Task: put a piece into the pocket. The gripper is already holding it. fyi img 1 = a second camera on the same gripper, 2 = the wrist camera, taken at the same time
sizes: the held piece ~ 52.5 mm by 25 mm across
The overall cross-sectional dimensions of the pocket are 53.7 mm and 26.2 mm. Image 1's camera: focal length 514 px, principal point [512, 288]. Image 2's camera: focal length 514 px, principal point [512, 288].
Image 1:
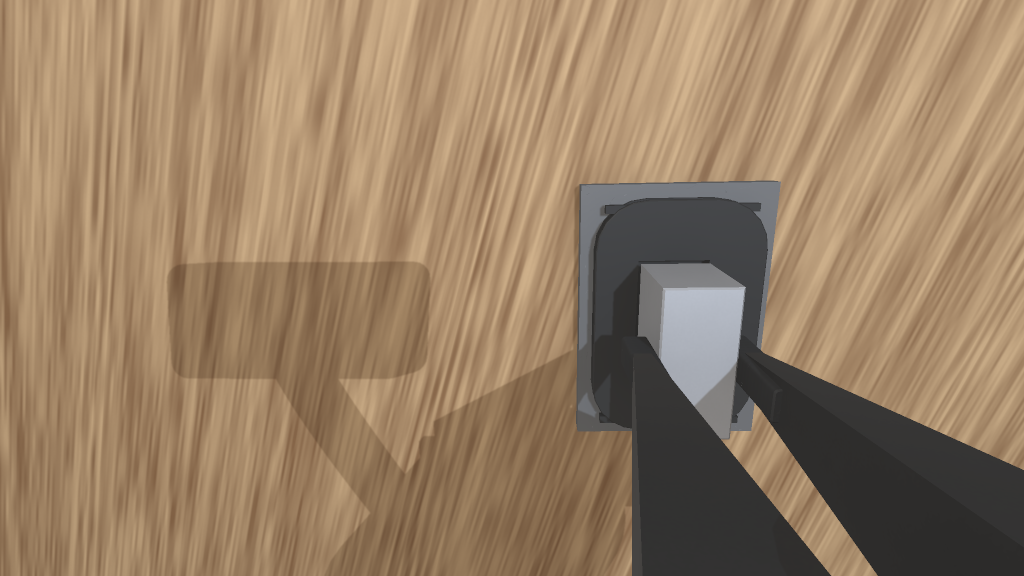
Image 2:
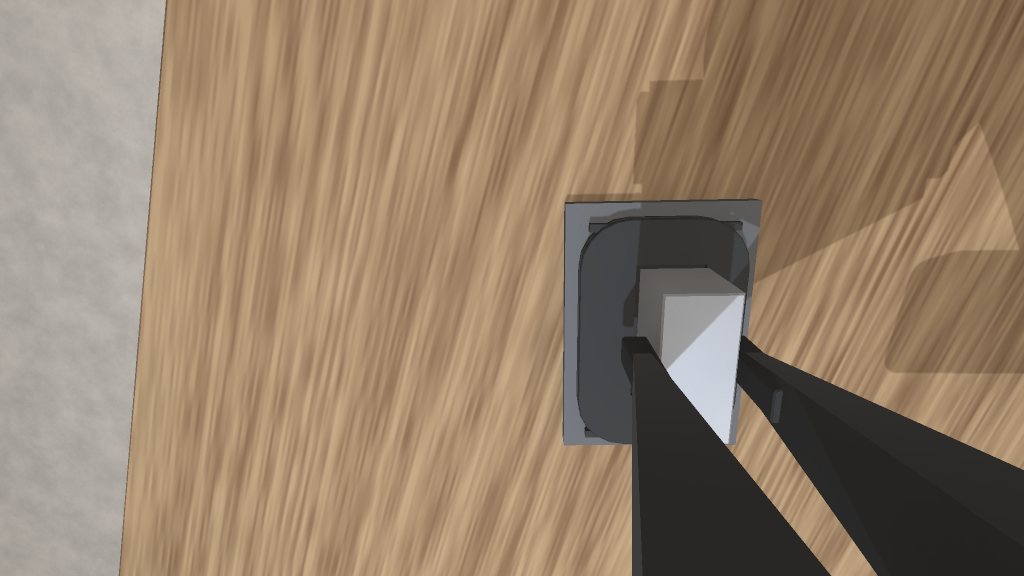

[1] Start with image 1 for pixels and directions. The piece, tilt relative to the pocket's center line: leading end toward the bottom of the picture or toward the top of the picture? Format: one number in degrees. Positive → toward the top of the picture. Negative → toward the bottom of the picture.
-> -0.1
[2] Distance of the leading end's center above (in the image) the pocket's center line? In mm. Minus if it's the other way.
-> 0.1
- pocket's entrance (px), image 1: [669, 328]
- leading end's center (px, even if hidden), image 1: [670, 330]
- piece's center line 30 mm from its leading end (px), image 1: [694, 362]
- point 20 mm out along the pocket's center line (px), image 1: [684, 348]
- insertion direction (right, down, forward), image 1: [0.03, -0.27, 0.96]
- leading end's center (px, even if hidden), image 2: [669, 334]
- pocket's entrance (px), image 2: [667, 332]
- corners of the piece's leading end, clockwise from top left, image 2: [641, 270], [706, 269], [695, 395], [635, 395]
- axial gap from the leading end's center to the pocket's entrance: 2.4 mm
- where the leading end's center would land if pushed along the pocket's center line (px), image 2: [668, 332]
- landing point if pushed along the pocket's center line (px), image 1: [669, 328]
